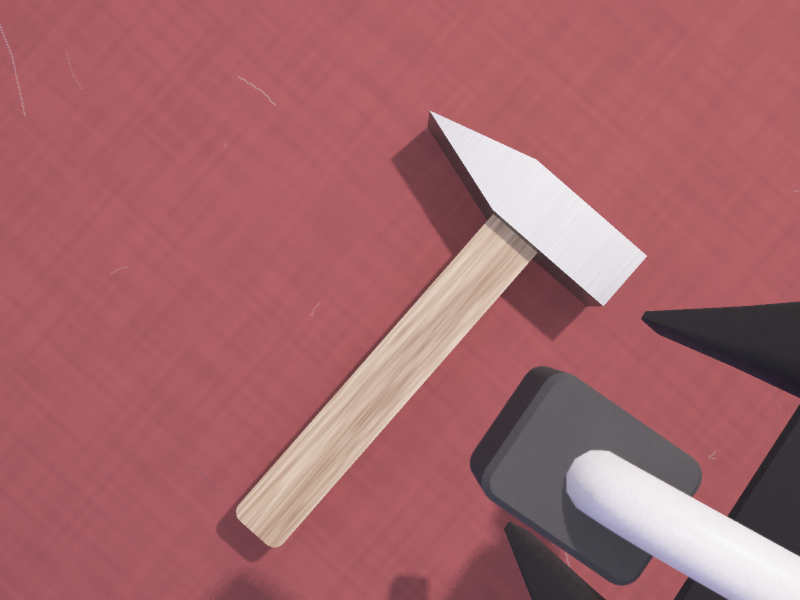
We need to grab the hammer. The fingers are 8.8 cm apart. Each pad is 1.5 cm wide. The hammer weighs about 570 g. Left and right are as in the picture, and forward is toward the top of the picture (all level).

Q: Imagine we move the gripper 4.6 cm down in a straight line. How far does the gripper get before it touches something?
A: All the way
